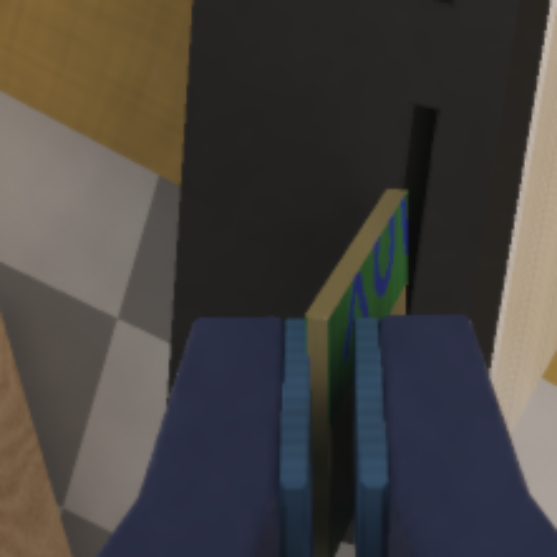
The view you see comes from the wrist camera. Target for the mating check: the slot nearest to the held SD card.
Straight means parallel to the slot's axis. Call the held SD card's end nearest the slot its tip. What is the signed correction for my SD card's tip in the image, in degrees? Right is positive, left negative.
5°
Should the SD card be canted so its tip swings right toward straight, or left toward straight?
Right
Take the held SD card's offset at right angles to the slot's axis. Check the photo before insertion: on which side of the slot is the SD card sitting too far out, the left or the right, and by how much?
The right, 1.5 mm
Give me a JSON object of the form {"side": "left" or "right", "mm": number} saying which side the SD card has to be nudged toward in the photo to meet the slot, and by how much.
{"side": "left", "mm": 1.5}
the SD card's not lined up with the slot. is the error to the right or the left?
to the right
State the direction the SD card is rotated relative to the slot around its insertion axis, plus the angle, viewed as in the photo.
counterclockwise, 6°
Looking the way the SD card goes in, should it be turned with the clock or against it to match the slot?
With it
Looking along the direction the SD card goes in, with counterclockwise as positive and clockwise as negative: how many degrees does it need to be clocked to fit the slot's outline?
-6°
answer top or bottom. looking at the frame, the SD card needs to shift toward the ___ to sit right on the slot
top
